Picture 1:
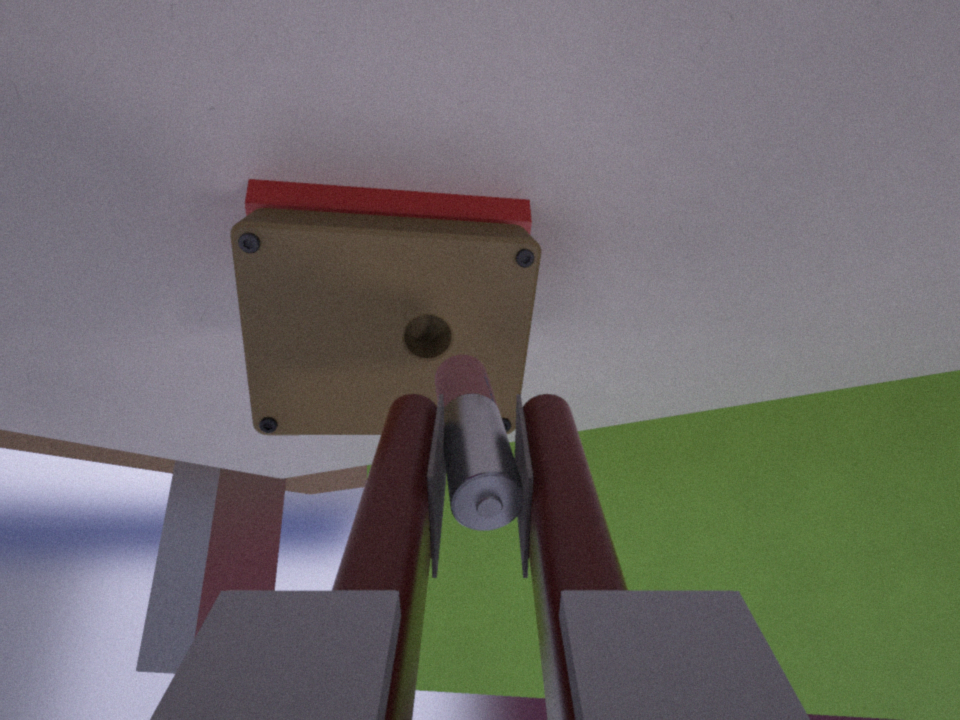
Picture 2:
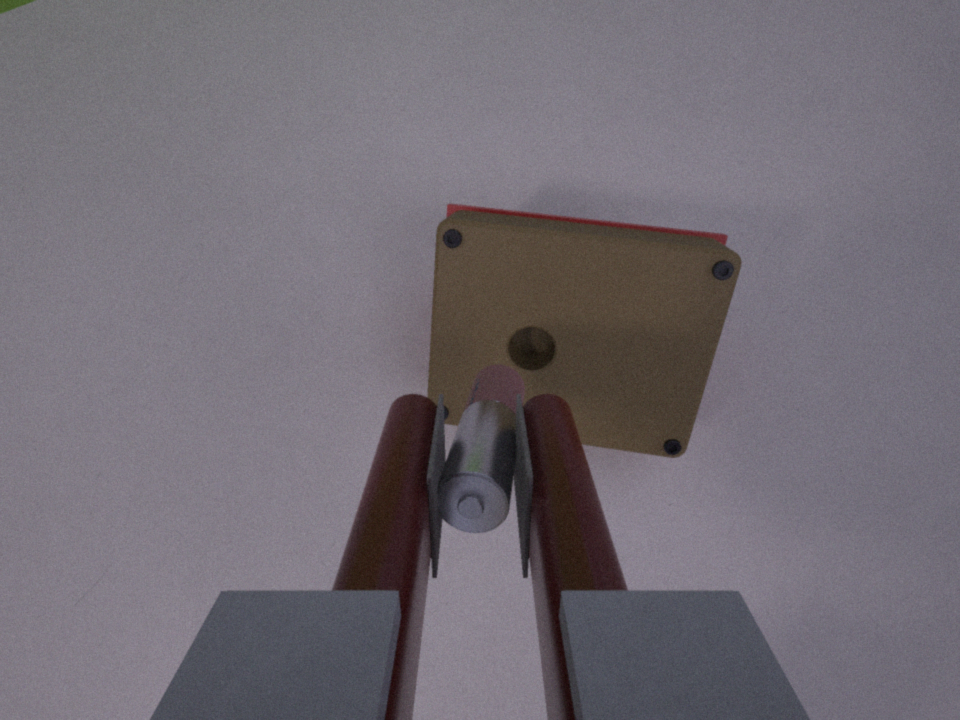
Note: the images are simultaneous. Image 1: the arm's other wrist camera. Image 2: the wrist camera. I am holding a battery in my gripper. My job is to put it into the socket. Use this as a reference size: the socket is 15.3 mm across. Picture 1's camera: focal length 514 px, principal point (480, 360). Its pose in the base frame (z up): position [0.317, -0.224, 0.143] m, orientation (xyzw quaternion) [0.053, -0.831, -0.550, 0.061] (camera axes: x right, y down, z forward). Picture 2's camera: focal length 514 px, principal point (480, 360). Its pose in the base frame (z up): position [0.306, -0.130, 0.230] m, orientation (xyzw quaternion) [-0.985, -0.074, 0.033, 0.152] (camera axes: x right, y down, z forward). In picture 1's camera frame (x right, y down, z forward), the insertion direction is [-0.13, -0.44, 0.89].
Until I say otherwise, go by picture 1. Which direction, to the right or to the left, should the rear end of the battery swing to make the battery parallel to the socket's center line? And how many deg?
0°

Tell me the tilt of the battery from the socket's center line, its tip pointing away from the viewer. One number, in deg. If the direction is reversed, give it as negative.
0
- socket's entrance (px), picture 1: (428, 338)
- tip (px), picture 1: (460, 377)
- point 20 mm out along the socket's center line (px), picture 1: (431, 366)
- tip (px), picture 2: (498, 387)
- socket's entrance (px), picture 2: (531, 349)
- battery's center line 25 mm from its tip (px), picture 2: (487, 434)
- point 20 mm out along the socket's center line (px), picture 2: (528, 375)
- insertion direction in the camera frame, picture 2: [0.13, -0.39, 0.91]
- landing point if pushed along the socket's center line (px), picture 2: (507, 349)
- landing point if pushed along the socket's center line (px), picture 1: (451, 335)
